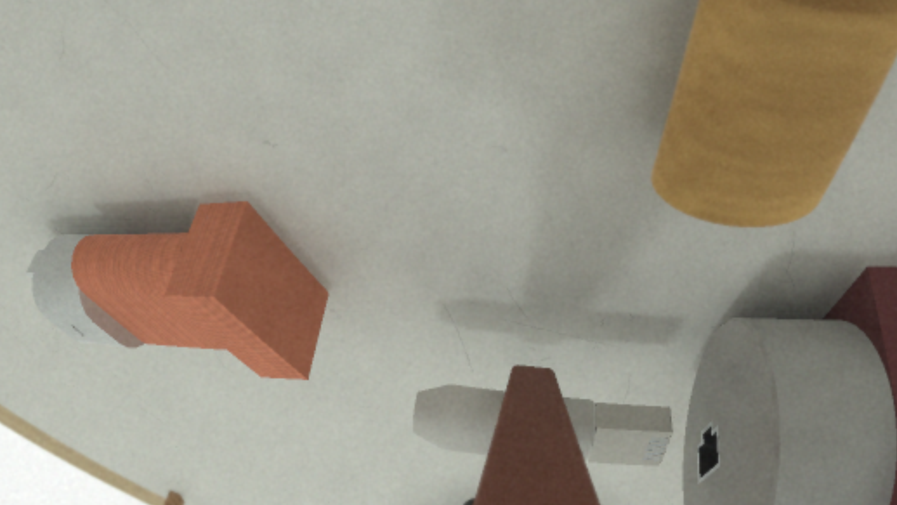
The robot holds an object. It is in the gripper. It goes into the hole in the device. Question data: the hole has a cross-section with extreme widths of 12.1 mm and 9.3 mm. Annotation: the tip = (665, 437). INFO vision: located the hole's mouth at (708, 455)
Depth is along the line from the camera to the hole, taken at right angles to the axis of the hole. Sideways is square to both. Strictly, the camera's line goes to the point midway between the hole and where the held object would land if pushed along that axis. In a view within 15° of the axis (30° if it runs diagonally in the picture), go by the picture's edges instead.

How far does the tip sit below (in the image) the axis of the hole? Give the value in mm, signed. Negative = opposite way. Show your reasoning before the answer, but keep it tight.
Tip at (665, 437), hole at (708, 455)
Gap along the axis ≈ 9.7 mm
Pushed straight in, it lands at (711, 438)
Its miss has a component of 17.4 px up in the image
Scale that way ≈ 4.73 px/mm
Offset = 17.4 / 4.73 = 3.7 mm
Answer: -3.7
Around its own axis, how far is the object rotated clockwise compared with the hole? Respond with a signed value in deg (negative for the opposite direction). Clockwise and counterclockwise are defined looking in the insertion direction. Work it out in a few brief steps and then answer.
Across its tip, its midline runs from (663, 420) to (667, 454)
Matched to the hole, that would run from (665, 417) to (665, 457)
So it's rolled about 20° counterclockwise
Answer: -20
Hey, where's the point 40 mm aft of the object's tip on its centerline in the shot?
(462, 419)
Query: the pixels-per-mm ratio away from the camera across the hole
1.5
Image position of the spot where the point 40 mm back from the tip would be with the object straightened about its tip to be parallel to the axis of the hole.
(462, 421)
